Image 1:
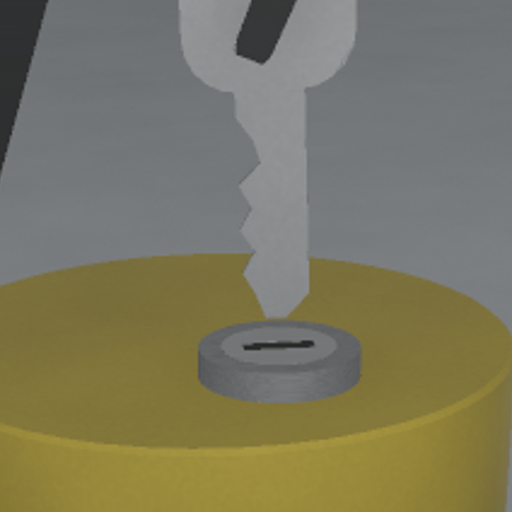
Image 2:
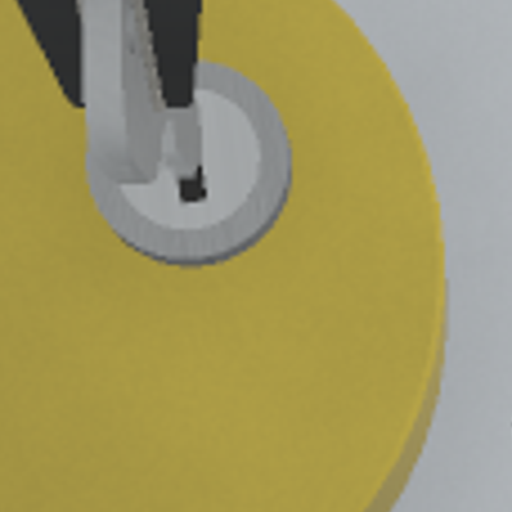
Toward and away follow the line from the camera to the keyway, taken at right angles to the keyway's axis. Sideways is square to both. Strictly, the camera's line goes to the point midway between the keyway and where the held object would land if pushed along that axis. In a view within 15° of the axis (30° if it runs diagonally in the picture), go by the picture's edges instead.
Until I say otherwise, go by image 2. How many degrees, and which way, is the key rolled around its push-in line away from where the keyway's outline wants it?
9° clockwise.
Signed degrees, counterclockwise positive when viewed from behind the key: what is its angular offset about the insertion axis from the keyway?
-9
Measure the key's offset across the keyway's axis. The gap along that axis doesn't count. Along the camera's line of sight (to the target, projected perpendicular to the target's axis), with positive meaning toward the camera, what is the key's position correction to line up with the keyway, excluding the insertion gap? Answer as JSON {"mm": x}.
{"mm": -0.7}
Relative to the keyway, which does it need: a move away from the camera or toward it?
away
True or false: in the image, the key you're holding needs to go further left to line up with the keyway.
True
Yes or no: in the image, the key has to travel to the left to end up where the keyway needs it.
Yes
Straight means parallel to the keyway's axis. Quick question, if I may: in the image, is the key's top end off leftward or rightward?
It is off 2° leftward.
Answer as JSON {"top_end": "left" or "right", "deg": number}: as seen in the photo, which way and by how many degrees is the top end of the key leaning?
{"top_end": "left", "deg": 2}
